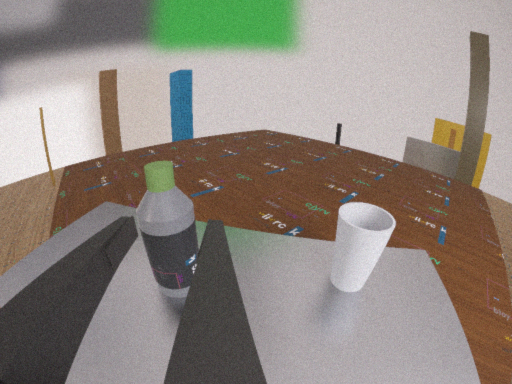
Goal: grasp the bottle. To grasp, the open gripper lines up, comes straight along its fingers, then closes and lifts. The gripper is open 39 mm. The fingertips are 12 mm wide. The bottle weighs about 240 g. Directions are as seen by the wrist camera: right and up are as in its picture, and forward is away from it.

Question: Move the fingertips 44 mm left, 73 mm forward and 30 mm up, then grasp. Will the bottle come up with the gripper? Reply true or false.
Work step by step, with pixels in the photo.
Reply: Open fingertips: (134, 176) and (175, 176)
Their height above the table: 145 mm
Way in: clear.
Between the pads: nothing. They close 10 mm short of it.
Answer: false

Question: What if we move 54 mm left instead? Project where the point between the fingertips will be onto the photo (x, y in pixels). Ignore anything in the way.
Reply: (89, 222)

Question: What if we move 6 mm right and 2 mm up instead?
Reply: (181, 223)

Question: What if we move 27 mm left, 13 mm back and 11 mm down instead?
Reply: (112, 251)

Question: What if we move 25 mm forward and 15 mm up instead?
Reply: (185, 196)
